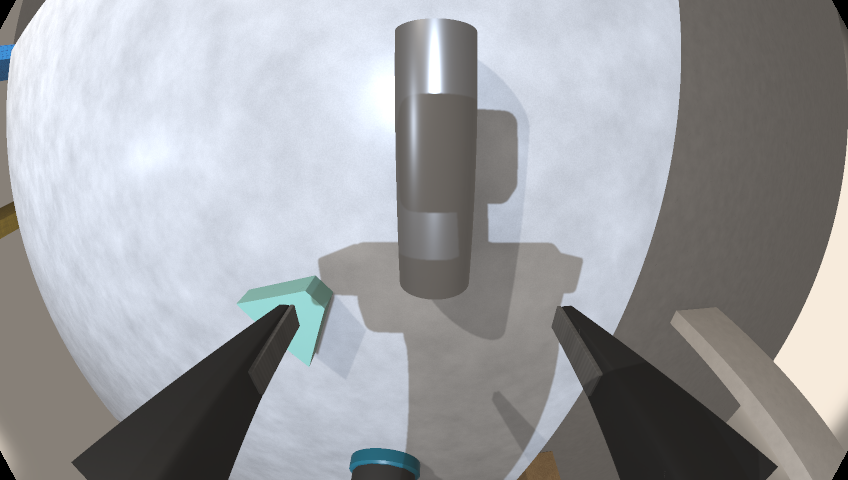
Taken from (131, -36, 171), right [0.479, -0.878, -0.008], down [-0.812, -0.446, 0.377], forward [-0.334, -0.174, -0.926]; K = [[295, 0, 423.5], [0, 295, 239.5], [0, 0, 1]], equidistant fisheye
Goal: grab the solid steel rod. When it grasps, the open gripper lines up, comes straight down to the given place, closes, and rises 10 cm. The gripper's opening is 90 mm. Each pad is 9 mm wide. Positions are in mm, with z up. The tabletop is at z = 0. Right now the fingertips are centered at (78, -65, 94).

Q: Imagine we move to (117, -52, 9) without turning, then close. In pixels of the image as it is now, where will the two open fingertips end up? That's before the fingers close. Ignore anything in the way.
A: (359, 161) and (519, 163)

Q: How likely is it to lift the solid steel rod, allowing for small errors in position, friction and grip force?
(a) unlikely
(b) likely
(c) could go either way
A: b
